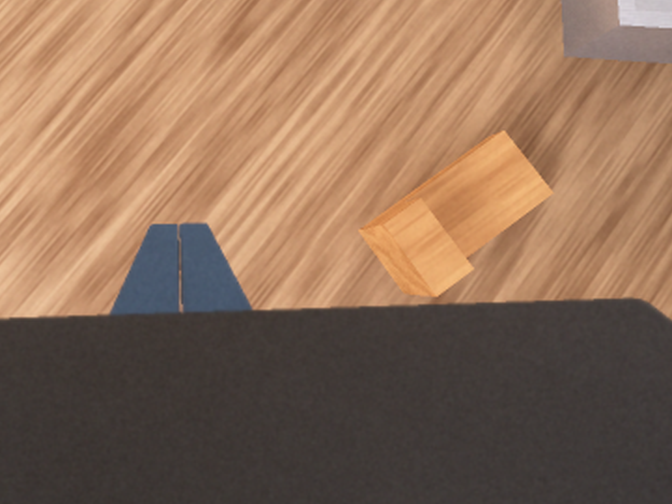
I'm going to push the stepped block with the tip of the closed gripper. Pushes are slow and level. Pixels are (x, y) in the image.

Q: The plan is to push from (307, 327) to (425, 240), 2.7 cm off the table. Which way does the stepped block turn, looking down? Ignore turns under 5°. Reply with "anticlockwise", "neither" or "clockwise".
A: neither
